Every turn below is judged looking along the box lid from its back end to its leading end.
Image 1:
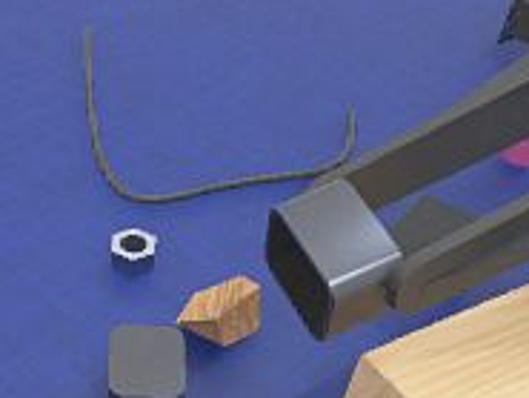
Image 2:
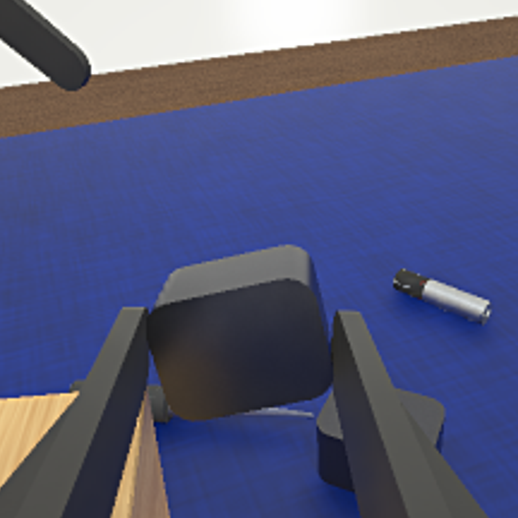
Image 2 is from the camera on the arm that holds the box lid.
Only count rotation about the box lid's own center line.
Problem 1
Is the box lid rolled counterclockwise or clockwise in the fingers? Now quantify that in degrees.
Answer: Counterclockwise, 16°
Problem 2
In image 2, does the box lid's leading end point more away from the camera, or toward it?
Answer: Away
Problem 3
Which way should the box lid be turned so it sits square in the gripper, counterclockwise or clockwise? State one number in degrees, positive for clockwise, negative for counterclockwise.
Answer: 16
